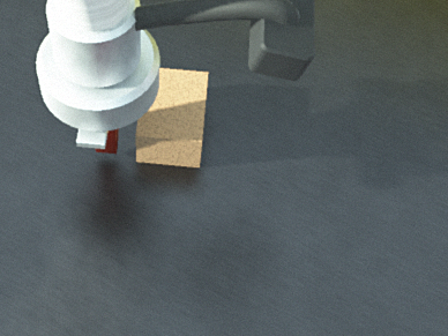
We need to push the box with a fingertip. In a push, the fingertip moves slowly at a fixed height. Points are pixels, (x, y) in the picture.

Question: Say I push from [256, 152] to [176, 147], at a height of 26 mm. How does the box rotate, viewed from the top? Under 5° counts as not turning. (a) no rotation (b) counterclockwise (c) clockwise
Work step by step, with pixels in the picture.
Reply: In the picture, it goes mostly left.
The center of mass is at [172, 117]. Projected to the push's height, it's at [172, 111].
The push's line passes below the center of mass.
Pushing left, below the center of mass, turns it clockwise.
Answer: c
